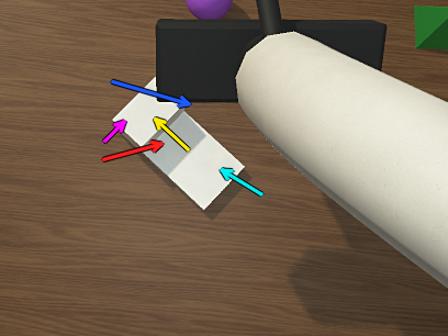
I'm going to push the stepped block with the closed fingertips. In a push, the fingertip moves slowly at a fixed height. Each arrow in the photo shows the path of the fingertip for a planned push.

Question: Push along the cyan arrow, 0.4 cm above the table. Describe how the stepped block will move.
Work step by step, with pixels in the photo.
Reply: The push goes from (261, 194) to (222, 170).
In the photo, it goes mostly left.
The center of mass is at (165, 133).
The push's line passes through the center of mass.
Pushing left, through the center of mass, slides it with almost no turn.
Answer: It slides along with almost no turn.
